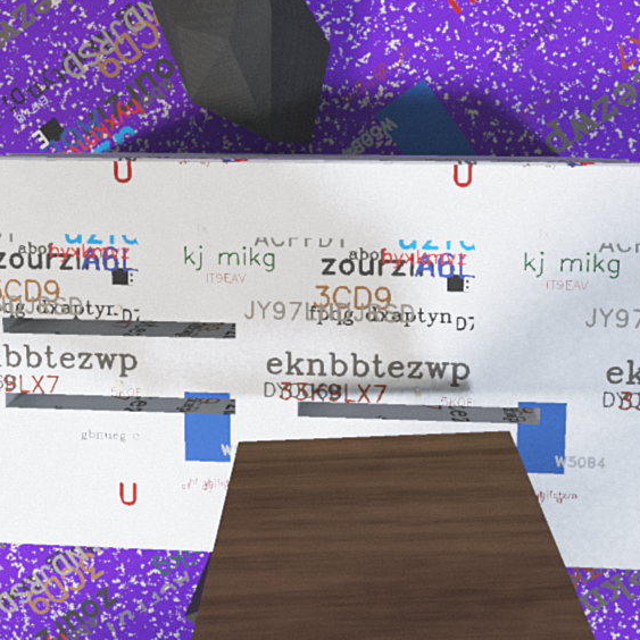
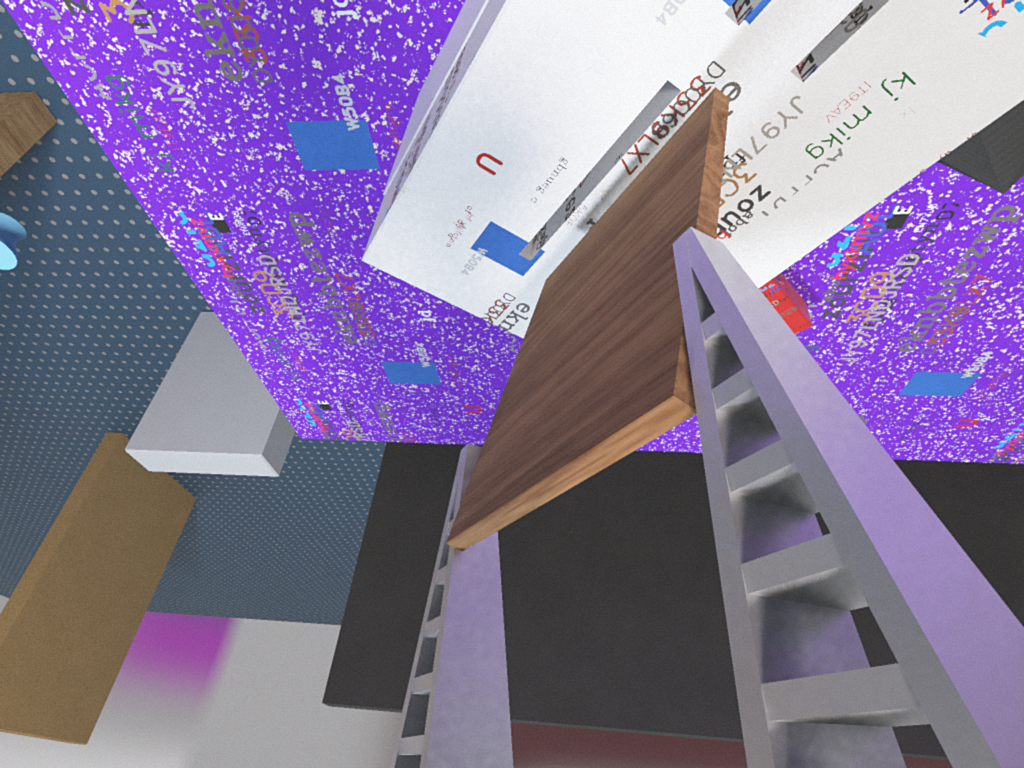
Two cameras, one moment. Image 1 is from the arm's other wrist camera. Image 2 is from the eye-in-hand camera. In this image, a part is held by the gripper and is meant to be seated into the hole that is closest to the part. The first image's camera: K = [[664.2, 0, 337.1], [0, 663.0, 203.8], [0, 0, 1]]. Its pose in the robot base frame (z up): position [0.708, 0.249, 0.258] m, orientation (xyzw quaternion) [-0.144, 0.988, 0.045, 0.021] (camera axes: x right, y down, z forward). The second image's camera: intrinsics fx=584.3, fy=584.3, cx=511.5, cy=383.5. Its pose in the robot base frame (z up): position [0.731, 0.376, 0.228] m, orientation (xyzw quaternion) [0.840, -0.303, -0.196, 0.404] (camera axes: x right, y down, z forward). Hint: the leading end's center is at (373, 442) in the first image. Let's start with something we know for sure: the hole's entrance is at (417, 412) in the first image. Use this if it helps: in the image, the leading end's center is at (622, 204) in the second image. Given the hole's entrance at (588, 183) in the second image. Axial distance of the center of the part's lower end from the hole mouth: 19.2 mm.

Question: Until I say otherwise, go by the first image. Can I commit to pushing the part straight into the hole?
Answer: No. Swing the part's rear end 2° left and 11° towards the camera, pivoting on its leading end. Turn it 3° clockwise, as seen from its rear end. Move the part 10 mm right and 2 mm away from the camera. Then guide it straight in.
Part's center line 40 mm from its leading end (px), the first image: (386, 600)
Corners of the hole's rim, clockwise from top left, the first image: (297, 400), (540, 408), (539, 424), (297, 416)
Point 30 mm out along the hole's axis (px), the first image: (427, 472)
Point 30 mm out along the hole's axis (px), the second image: (588, 266)
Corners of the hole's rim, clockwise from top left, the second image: (667, 79), (681, 90), (530, 260), (518, 254)
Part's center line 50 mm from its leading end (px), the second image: (574, 372)
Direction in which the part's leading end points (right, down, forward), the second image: [0.27, -0.74, 0.62]
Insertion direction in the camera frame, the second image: [0.08, -0.80, 0.60]
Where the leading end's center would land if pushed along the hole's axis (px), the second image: (619, 153)
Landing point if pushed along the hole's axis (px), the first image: (373, 407)
